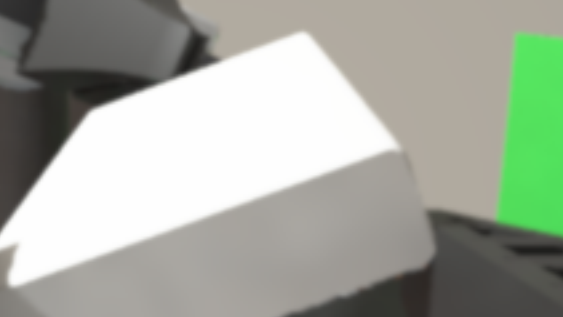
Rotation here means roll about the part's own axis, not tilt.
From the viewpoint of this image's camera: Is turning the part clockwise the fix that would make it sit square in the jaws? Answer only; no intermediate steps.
yes
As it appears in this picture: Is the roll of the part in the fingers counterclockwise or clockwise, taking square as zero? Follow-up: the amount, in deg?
counterclockwise, 21.4 deg
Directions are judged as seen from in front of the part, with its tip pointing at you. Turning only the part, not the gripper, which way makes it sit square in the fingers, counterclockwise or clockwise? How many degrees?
counterclockwise, 21.4 deg
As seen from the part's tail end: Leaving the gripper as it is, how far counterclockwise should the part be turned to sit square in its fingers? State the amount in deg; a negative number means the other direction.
-21.4
